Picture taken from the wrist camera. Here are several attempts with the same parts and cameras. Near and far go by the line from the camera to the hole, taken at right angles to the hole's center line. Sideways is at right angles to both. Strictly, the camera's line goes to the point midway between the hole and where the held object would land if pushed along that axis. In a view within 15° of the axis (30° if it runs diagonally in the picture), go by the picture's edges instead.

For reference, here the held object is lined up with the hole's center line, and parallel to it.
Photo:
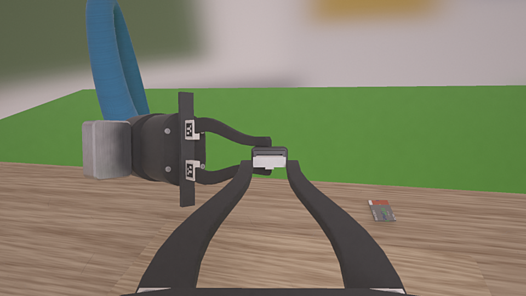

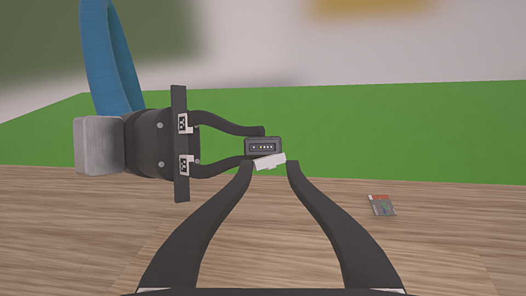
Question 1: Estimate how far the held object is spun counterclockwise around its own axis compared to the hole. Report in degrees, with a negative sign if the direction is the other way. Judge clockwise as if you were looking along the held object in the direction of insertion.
13
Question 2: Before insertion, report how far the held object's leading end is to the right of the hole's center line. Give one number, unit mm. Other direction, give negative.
0
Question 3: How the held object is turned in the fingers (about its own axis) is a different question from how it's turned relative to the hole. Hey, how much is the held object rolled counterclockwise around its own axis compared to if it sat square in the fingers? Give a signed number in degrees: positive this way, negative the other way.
15
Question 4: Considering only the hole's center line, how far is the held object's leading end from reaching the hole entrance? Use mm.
Unclear when looking along the axis: about 0 to 16 mm. A side view would settle it.

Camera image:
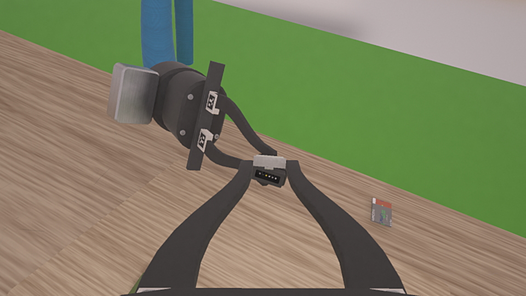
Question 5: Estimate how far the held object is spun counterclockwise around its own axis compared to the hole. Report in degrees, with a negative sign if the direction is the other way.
12
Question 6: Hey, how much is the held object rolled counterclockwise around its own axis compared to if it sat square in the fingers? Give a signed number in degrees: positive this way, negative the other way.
-5
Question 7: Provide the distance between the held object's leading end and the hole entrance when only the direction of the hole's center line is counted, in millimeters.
13 mm

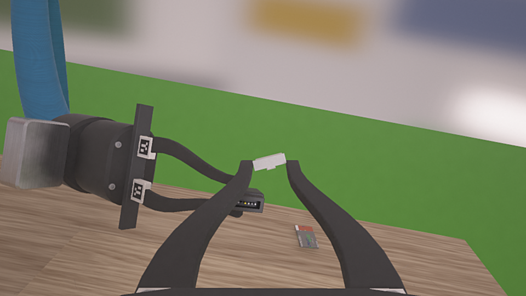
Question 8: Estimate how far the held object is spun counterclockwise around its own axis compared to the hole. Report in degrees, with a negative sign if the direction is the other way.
23
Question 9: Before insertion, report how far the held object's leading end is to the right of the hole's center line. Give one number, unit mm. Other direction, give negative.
11
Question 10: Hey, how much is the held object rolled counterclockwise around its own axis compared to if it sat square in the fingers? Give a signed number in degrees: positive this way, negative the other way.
14
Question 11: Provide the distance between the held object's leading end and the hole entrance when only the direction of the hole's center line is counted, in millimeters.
9 mm

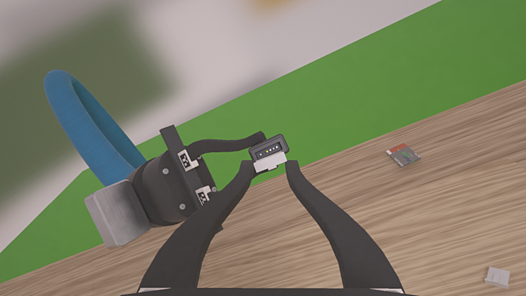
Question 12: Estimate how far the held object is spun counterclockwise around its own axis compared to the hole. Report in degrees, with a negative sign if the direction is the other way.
-4
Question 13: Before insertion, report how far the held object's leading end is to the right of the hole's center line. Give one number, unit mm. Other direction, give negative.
1
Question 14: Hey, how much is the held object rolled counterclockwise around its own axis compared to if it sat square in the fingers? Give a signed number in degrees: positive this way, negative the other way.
21
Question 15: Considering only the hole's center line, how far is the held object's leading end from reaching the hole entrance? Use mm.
Unclear when looking along the axis: about 0 to 13 mm. A side view would settle it.

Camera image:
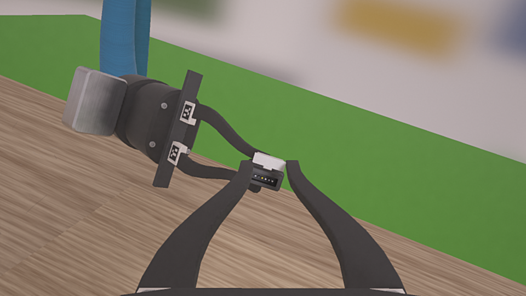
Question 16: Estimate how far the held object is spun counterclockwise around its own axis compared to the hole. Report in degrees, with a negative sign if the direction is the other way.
1
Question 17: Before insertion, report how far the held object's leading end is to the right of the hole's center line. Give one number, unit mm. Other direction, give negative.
3
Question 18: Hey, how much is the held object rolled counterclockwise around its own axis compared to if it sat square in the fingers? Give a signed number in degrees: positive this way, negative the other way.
-18
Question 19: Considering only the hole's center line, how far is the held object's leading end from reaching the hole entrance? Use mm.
Unclear when looking along the axis: about 0 to 10 mm. A side view would settle it.

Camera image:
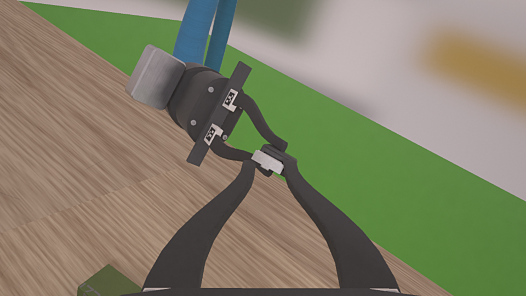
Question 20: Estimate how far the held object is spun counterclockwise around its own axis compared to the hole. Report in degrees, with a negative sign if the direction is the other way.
0
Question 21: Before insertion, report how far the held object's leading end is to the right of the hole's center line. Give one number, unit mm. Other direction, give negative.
-2
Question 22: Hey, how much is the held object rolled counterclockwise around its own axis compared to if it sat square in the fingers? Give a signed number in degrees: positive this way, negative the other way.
-29
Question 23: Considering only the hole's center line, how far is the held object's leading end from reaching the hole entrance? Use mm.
Unclear when looking along the axis: about 0 to 17 mm. A side view would settle it.
